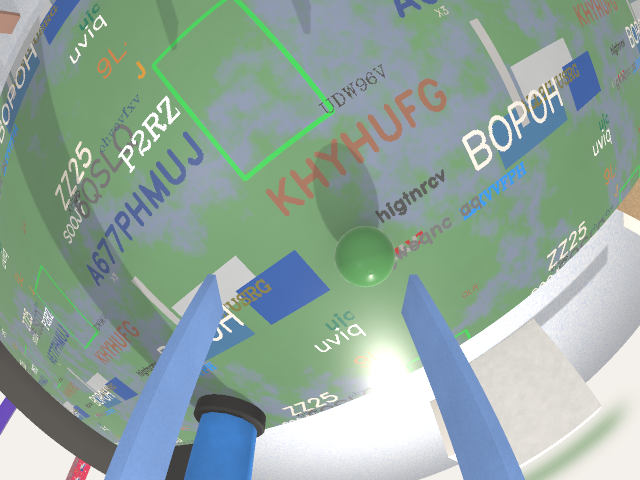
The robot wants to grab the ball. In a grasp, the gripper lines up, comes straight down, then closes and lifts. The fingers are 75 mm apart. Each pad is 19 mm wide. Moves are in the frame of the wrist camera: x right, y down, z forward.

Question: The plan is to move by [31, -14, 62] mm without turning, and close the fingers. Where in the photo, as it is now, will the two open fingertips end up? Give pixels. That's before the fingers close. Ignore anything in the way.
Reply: [304, 253] and [420, 253]

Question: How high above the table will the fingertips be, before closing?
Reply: 16 mm

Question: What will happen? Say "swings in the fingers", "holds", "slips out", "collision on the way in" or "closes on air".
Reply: holds

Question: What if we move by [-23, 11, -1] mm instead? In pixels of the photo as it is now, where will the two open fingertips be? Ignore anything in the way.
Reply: [174, 315] and [349, 322]

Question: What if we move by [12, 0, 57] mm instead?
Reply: [272, 276] and [394, 275]
